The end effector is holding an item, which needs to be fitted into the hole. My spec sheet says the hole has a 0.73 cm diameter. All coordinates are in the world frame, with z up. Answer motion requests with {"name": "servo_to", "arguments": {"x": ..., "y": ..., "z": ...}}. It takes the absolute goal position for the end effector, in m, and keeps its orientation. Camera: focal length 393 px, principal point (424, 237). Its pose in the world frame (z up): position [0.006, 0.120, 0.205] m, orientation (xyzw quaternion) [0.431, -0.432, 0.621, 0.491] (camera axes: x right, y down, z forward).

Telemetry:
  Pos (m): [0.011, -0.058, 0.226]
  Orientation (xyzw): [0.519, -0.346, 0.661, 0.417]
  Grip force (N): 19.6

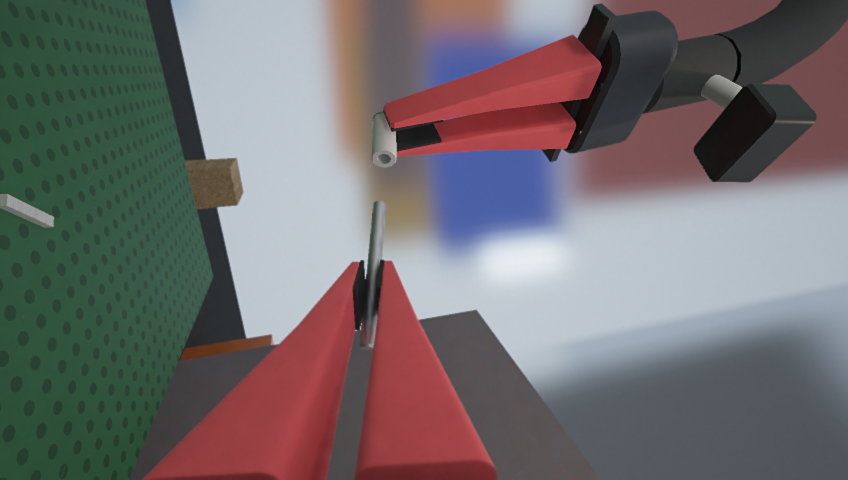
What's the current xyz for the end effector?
[0.011, -0.058, 0.226]
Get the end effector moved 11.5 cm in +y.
{"name": "servo_to", "arguments": {"x": 0.011, "y": 0.057, "z": 0.226}}
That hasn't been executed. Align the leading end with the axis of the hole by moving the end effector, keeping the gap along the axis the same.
{"name": "servo_to", "arguments": {"x": 0.012, "y": -0.056, "z": 0.228}}
